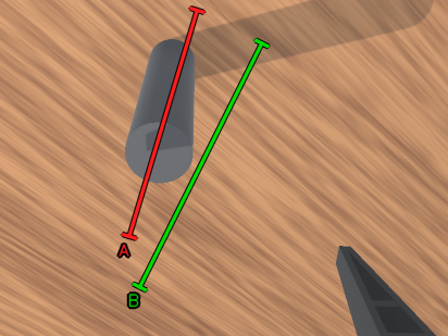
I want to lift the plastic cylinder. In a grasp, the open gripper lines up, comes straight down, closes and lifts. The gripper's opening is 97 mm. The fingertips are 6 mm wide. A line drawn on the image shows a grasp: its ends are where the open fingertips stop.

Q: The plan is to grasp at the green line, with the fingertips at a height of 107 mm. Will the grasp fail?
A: Yes.
